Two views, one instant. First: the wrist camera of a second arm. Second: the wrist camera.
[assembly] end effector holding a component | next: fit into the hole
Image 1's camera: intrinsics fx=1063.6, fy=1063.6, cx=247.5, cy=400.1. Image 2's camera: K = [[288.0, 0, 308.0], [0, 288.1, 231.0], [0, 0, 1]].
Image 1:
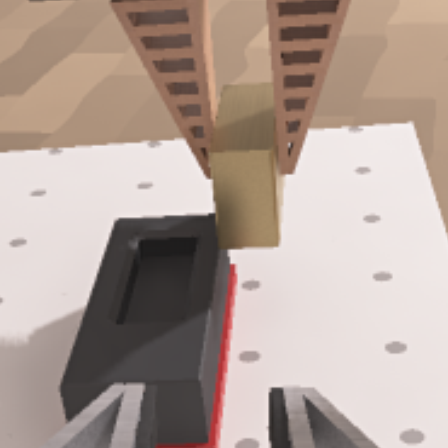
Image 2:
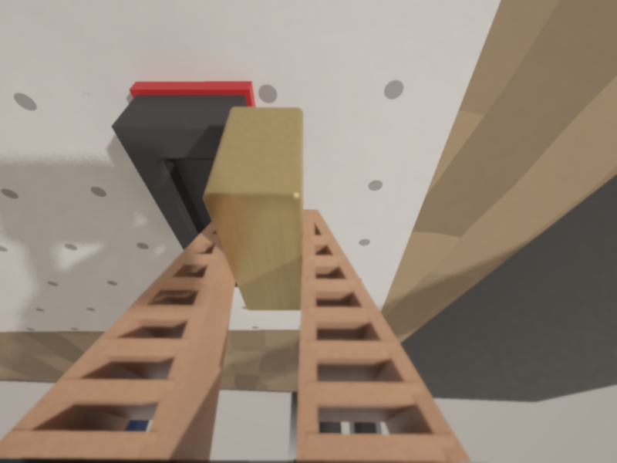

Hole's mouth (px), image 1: (158, 272)
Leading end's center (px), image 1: (253, 208)
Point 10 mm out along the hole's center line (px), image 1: (153, 242)
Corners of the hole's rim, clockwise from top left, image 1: (138, 233), (197, 230), (181, 317), (113, 320)
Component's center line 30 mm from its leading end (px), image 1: (246, 115)
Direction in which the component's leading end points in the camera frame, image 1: [0.08, 0.80, 0.59]
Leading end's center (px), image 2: (275, 186)
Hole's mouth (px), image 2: (211, 217)
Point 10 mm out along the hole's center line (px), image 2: (205, 237)
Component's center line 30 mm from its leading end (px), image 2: (266, 268)
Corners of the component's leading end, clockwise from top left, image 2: (229, 106), (303, 106), (303, 236), (257, 236)
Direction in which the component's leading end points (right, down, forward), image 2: [0.00, -0.79, 0.62]
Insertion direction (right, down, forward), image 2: [0.01, -0.78, 0.63]
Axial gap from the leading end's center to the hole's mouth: 0.0080 m
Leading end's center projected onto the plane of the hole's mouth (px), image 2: (276, 169)
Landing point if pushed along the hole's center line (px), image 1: (255, 231)

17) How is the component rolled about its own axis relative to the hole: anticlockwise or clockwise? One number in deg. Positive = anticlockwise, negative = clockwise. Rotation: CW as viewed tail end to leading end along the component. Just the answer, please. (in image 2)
-1

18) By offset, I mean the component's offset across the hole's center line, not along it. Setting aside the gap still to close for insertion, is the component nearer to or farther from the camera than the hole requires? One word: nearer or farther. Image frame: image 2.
nearer

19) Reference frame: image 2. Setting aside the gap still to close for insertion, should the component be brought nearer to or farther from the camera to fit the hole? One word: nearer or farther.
farther

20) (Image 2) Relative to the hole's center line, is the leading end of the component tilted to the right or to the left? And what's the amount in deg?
Left, 1 degree

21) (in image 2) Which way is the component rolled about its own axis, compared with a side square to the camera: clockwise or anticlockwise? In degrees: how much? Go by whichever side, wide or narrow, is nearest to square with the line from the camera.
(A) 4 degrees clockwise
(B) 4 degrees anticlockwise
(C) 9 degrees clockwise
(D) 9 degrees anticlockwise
D

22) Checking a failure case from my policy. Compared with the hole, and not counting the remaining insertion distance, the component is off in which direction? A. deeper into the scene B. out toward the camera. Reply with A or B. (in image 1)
A

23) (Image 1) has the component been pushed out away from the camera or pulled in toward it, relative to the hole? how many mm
pushed out away from the camera, 20.2 mm

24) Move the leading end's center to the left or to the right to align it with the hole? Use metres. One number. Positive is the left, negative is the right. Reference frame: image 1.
+0.0311

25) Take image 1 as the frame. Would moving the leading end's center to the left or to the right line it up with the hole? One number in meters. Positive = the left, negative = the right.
+0.0311
